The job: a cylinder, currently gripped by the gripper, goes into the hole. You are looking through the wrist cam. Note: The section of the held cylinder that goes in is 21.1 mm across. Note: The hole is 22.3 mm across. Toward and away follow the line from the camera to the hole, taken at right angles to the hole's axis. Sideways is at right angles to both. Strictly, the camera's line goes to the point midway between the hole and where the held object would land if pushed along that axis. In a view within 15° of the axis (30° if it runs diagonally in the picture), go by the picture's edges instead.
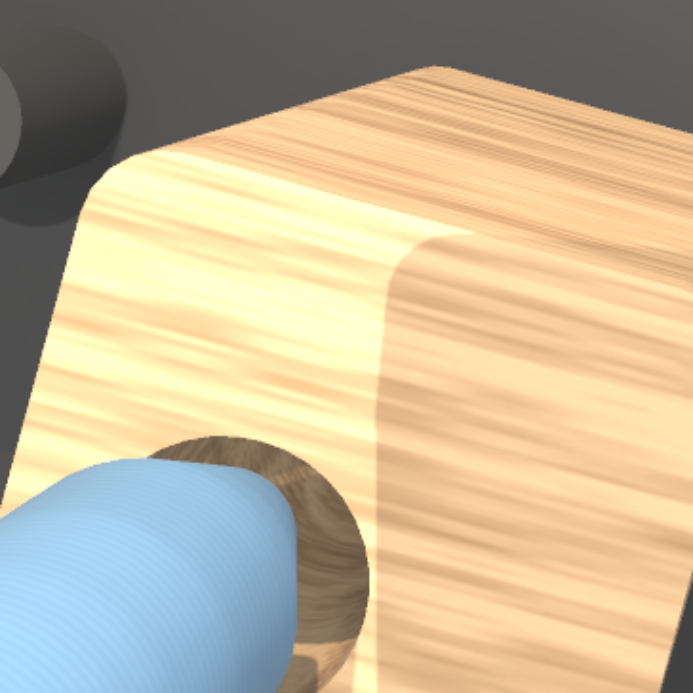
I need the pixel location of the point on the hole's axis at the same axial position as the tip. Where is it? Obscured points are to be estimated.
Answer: x=221, y=583
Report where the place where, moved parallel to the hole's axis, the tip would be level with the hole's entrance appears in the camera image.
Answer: x=227, y=535
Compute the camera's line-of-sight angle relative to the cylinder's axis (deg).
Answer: 32°
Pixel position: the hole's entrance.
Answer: x=222, y=581
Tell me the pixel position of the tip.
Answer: x=226, y=536
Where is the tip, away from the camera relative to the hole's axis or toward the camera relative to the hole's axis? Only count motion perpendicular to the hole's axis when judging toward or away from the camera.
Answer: Toward
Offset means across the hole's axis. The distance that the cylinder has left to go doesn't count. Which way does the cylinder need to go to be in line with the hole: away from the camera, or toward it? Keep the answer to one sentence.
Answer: It needs to go away from the camera.
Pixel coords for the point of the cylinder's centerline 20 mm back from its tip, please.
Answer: x=79, y=669
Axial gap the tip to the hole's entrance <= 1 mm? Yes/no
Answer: Yes
